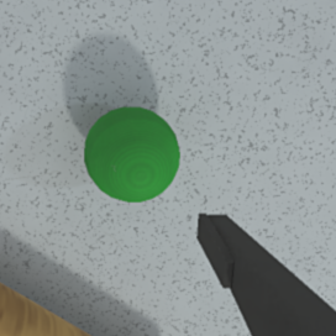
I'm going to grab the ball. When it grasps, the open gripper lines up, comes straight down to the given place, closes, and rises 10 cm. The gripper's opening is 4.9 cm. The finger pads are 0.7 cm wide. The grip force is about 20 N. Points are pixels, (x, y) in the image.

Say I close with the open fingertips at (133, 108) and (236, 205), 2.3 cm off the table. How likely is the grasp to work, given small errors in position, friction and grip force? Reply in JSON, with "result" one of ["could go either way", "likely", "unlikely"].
{"result": "unlikely"}
